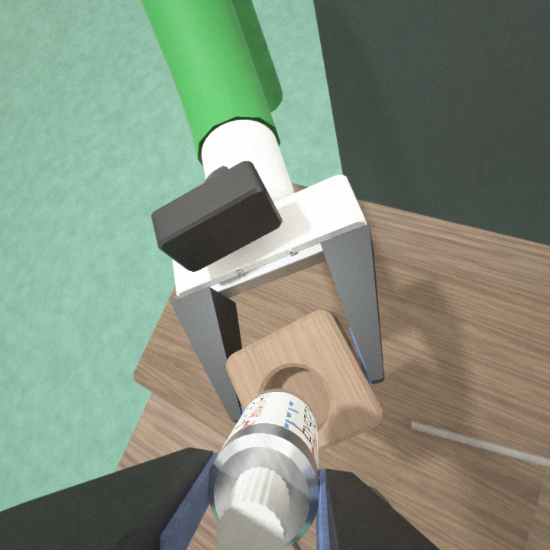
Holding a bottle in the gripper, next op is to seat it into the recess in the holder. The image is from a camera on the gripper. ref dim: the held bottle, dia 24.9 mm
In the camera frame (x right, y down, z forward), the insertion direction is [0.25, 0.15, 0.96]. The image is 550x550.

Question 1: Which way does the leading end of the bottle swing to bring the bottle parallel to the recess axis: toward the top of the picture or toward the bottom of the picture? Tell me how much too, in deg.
down, 5°

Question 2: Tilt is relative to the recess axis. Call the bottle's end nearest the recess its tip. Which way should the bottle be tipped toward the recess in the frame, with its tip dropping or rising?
dropping

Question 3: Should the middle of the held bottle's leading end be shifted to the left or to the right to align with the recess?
left

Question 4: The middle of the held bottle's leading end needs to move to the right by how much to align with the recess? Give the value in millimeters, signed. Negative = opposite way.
-4.5

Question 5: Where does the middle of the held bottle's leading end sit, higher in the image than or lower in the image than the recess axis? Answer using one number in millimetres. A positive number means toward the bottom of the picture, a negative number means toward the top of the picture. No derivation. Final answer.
-3.9

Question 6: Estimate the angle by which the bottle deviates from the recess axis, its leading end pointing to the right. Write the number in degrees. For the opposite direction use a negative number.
-7

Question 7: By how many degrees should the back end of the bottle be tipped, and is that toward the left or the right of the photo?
7°, toward the left.
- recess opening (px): (294, 402)
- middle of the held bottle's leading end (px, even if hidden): (280, 424)
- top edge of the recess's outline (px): (294, 367)
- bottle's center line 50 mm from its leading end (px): (252, 527)
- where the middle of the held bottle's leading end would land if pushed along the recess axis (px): (303, 394)
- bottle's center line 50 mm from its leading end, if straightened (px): (219, 500)
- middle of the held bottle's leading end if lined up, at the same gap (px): (267, 435)
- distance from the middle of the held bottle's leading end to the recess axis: 6.0 mm
